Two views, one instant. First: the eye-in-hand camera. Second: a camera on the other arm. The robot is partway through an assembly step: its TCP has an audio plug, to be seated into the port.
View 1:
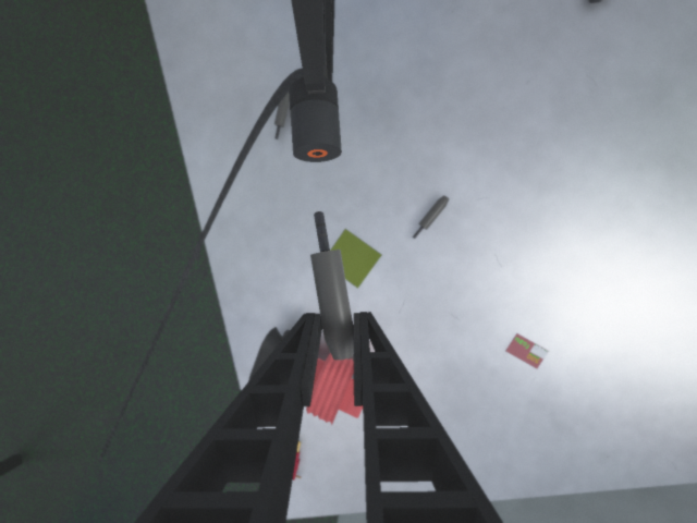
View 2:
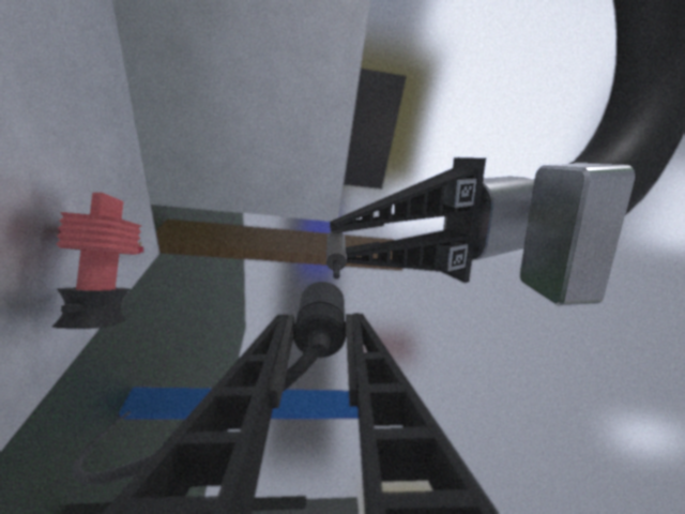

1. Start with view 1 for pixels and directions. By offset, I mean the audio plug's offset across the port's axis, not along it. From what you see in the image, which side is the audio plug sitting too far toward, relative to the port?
The left
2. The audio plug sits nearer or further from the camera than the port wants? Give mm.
Nearer, 5.5 mm.
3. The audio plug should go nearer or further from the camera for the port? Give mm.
Further, 5.5 mm.
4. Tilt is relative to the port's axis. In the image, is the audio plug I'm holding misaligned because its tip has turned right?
No
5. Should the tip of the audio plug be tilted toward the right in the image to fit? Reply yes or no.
yes
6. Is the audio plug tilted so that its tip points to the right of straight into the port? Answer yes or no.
no
